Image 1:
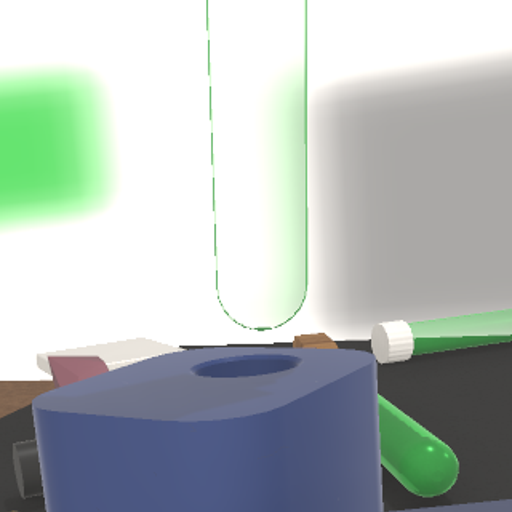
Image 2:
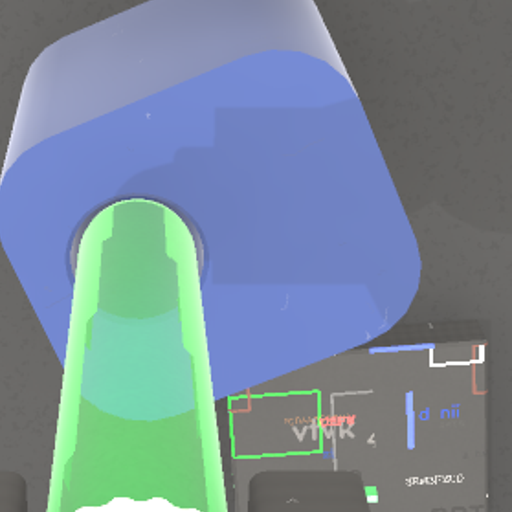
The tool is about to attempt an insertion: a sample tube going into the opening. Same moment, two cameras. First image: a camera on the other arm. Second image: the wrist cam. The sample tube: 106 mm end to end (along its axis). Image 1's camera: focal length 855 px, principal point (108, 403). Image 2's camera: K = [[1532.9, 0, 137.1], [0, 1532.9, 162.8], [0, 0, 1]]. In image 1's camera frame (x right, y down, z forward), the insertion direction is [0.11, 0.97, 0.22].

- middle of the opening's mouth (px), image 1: (245, 365)
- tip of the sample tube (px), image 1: (262, 329)
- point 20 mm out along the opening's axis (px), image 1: (236, 253)
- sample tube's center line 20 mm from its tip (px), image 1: (259, 210)
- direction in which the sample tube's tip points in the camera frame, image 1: [0.07, 0.95, 0.29]
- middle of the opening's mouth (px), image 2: (137, 260)
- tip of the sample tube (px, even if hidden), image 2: (137, 240)
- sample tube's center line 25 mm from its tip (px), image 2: (137, 302)
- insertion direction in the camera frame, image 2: [0.00, -0.33, 0.94]
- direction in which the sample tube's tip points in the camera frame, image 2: [0.00, -0.25, 0.97]
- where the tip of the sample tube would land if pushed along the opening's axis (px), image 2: (137, 221)
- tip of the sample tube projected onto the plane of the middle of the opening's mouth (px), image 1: (265, 368)
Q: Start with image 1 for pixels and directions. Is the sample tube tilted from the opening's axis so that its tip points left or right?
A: left
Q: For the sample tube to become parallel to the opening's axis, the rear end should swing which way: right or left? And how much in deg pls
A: left, 3°
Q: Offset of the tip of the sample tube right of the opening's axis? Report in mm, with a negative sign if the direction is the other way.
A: 3.4
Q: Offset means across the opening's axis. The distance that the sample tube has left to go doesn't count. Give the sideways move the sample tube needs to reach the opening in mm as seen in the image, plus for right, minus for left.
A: -3.4 mm
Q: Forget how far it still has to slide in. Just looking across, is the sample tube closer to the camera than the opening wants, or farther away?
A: closer
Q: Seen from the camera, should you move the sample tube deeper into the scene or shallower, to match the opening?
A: Deeper
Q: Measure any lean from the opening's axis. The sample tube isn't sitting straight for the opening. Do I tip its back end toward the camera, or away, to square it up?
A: Away
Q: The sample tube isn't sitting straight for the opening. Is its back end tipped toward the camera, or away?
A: Toward
